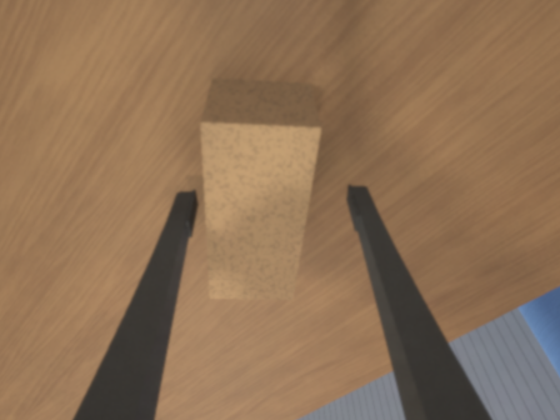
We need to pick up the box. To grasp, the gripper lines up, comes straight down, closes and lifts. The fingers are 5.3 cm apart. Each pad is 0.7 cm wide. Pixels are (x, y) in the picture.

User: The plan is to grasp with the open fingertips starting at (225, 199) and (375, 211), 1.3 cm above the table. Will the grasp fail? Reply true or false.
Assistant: true
